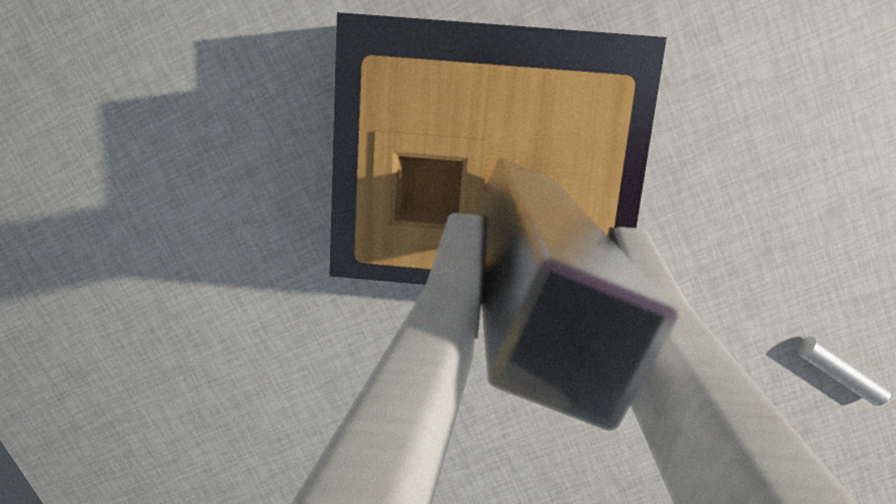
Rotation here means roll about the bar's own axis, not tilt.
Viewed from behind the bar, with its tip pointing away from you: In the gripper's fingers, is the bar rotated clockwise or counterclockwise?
Clockwise
